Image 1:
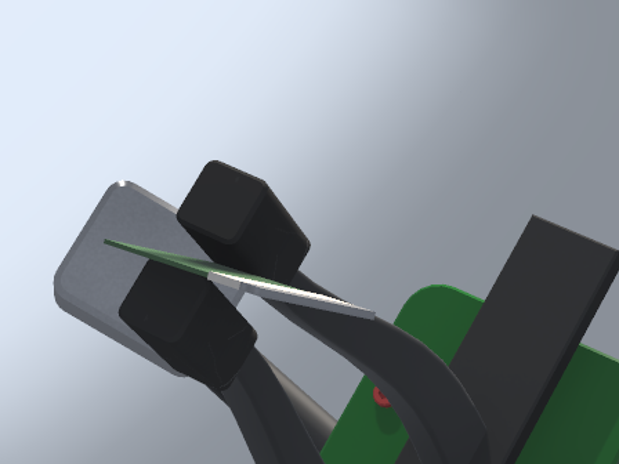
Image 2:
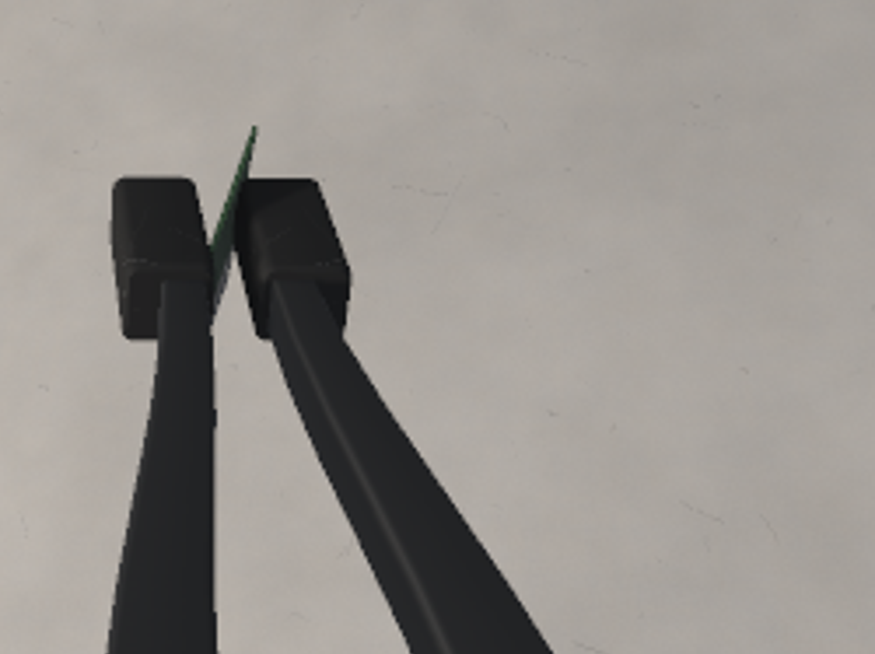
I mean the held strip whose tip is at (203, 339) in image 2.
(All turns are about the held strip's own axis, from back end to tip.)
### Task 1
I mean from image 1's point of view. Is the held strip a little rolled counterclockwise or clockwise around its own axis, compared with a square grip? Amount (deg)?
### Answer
counterclockwise, 21°
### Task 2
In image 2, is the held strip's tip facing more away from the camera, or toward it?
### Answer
away
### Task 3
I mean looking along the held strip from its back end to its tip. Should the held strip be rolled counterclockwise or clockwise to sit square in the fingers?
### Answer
counterclockwise
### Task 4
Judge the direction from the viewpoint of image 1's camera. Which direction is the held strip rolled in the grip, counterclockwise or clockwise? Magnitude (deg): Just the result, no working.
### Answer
counterclockwise, 21°
